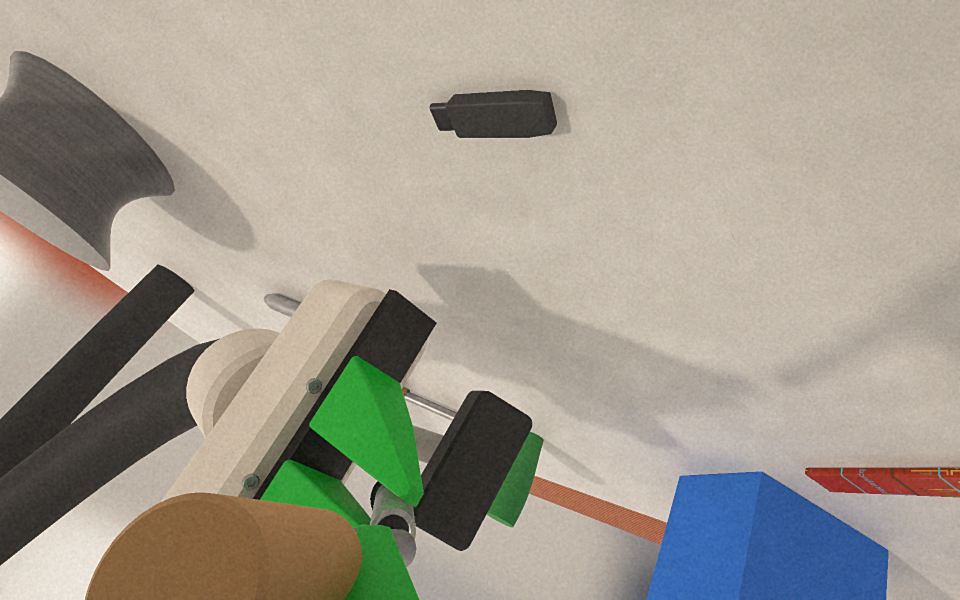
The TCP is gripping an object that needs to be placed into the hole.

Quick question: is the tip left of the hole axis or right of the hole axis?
Right

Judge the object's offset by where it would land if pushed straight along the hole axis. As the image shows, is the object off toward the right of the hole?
Yes
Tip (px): (398, 549)
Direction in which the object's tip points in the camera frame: [0.02, 0.43, 0.90]
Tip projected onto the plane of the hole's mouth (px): (398, 532)
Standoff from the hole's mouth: 11.8 mm
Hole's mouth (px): (392, 532)

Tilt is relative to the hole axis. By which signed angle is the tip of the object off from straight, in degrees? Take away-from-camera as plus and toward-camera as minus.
+16°

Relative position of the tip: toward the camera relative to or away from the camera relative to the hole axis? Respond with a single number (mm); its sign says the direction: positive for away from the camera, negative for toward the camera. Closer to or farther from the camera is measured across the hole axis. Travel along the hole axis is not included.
0.0

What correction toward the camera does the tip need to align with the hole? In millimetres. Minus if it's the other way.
0.0

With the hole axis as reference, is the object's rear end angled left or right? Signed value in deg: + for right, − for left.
-10

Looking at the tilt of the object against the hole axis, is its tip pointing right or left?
Right
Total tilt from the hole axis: 19°
